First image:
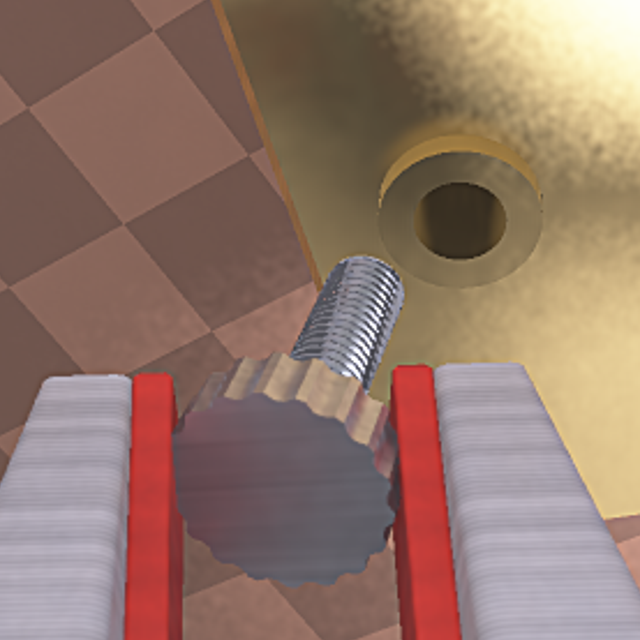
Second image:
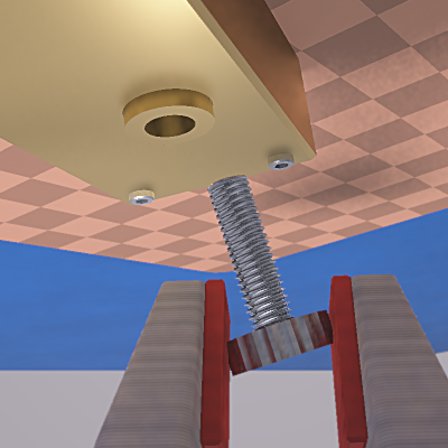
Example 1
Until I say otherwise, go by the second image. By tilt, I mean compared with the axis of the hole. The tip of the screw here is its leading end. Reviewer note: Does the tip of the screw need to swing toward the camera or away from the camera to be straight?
The tip needs to swing 4° away from the camera.
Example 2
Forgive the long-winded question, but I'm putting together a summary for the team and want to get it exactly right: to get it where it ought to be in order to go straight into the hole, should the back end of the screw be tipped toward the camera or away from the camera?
Toward
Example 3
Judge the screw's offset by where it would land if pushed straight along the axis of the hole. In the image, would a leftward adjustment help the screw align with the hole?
Yes
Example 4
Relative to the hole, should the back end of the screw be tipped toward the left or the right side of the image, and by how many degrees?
Toward the left side, 10 degrees
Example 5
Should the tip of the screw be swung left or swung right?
It should be swung right.
